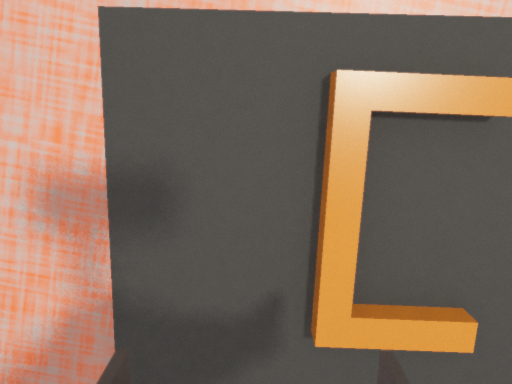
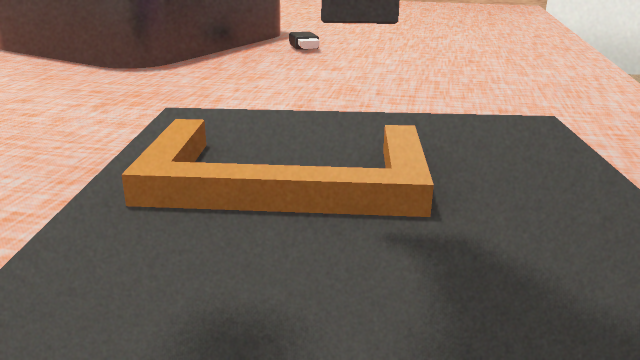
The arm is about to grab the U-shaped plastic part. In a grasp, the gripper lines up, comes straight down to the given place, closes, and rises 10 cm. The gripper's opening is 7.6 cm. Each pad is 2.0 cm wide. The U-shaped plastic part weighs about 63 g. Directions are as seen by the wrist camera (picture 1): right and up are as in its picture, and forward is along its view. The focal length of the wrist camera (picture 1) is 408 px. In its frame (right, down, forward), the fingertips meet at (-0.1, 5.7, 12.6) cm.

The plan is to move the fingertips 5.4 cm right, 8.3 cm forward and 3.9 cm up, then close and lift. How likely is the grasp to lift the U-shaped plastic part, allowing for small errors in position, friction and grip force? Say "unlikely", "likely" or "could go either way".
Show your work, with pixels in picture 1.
Open fingertips: (286, 227) and (434, 228)
Their height above the table: 0.4 cm
Way in: clear.
The fingers overlap it by 1.1 cm from their tips.
Width at the pads: 1.6 cm
Once gripped, the pads press on it head-on.
Weight: about 63 g
Center of mass: (379, 216), 2.1 cm horizontally from the middle of where it's gripped
The pads can hold that.
Answer: likely

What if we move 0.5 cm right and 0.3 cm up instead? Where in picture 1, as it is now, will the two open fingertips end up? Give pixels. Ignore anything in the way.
(148, 366) and (394, 368)

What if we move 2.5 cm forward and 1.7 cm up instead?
(151, 301) and (357, 302)
